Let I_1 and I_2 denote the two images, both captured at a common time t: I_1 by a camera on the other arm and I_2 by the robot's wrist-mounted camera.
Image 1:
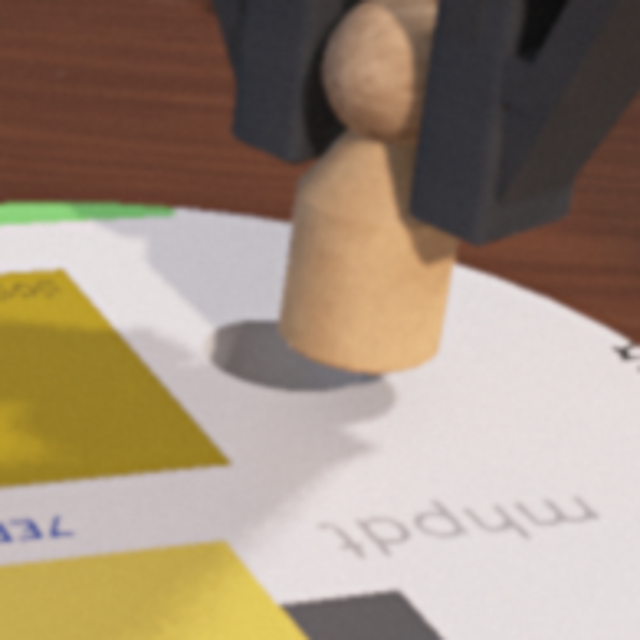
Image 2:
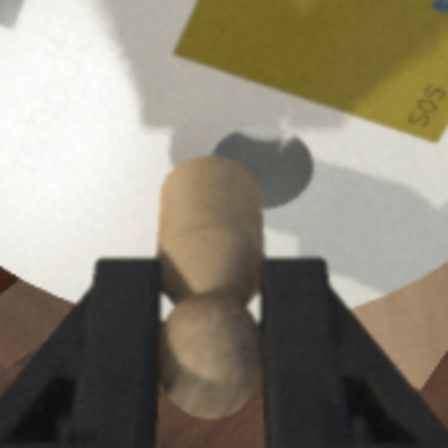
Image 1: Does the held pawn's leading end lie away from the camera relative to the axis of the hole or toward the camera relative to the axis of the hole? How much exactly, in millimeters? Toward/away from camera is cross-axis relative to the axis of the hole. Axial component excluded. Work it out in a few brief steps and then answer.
Image 1: leading end at (357, 341), hole at (286, 354)
Image 2: leading end at (210, 192), hole at (261, 168)
Let g be the gap along the axis, d the offset away from image 1's camera, and s the offset to the right in image 1
s ≈ 5.2 mm
In image 1 it looks 1.7 mm out along the axis: 0.91 g + 0.41 d - 0.01 s = 1.7
In image 2 it looks -6.3 mm across the axis (right is positive): 0.58 d - 0.81 s = -6.3
Solving: g = 3.5 mm, d = -3.6 mm
So: Toward, 3.6 mm
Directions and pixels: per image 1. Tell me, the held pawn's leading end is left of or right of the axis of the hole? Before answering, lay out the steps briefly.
Leading end at (357, 341), hole at (286, 354)
Gap along the axis ≈ 3.5 mm
Pushed straight in, it lands at (351, 383)
Its miss has a component of 68.3 px right
Scale that way ≈ 13.19 px/mm
Offset = 68.3 / 13.19 = 5.2 mm
So: Right
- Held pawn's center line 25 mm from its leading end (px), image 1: (407, 21)
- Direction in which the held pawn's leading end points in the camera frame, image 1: [-0.12, 0.90, 0.42]
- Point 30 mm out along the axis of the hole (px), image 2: (277, 395)
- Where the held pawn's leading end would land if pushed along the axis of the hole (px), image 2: (210, 172)
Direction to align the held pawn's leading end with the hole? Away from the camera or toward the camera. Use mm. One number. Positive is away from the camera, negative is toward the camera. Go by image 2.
-0.4
